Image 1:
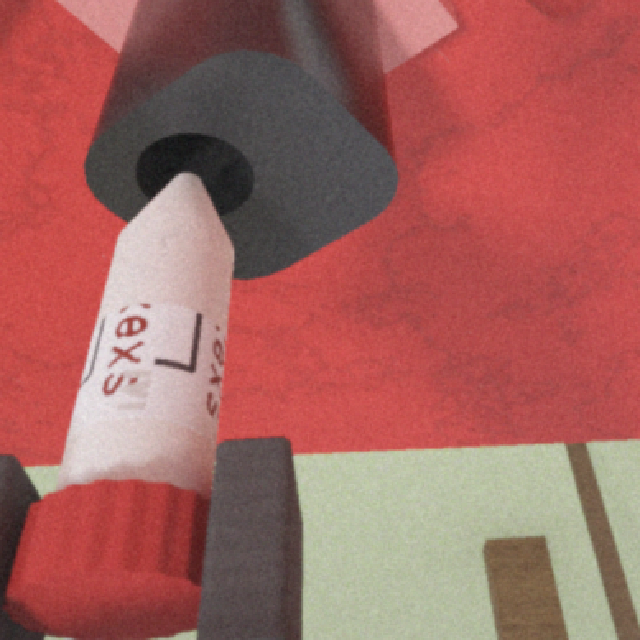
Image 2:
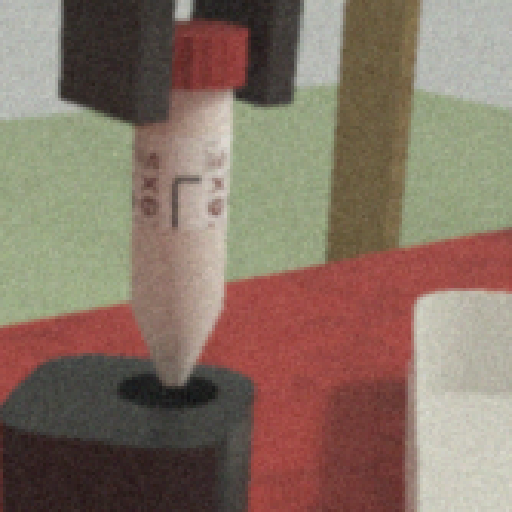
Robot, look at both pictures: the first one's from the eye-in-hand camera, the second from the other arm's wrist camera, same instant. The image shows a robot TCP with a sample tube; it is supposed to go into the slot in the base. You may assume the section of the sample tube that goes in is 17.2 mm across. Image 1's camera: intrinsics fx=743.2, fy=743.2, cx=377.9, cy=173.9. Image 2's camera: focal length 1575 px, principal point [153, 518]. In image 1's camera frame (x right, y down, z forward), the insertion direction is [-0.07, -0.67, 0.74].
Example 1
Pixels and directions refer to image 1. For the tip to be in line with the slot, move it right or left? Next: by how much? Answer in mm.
1.1 mm right
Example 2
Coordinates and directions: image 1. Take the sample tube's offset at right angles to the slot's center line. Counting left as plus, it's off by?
1.1 mm
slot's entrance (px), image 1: [195, 178]
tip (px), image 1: [188, 182]
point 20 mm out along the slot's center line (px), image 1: [181, 269]
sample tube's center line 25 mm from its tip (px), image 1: [167, 302]
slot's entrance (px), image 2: [167, 390]
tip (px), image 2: [173, 382]
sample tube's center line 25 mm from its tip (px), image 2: [177, 253]
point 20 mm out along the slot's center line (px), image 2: [171, 287]
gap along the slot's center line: 1.3 mm
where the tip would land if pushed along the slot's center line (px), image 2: [173, 389]
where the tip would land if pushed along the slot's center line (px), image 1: [189, 177]
